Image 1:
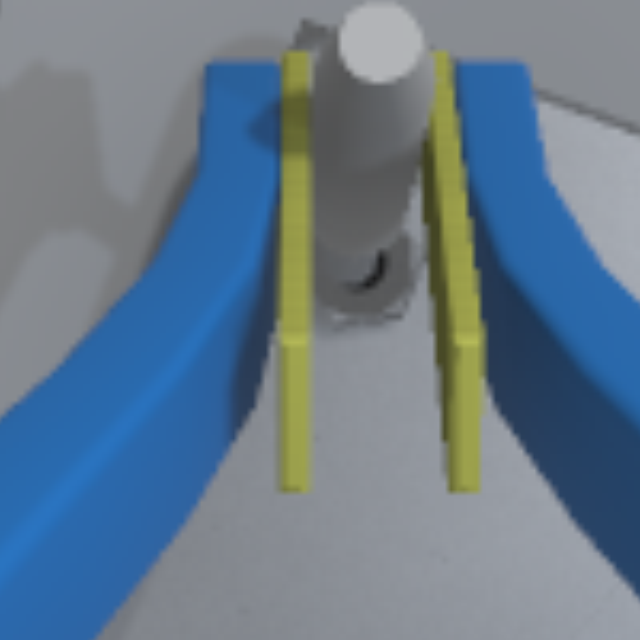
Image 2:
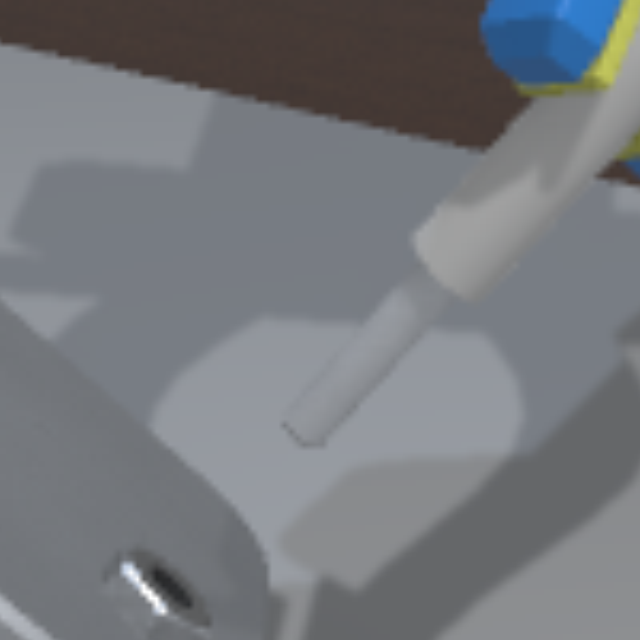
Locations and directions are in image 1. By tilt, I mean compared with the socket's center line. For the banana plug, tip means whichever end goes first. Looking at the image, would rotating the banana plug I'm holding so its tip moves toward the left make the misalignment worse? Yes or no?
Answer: Yes

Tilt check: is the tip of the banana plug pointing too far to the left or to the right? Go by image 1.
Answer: left

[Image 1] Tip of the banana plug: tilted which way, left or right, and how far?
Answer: 5° to the left

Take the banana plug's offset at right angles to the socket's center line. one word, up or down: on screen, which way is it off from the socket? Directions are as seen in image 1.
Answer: down

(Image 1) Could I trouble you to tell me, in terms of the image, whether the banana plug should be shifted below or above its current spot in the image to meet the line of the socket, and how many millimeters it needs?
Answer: Above, 1.3 mm

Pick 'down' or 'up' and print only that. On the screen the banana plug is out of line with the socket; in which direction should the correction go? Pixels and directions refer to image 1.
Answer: up

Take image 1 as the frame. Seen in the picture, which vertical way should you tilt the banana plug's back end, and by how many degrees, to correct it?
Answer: Down, 7°

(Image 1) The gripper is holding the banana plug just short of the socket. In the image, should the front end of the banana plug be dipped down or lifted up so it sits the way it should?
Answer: up
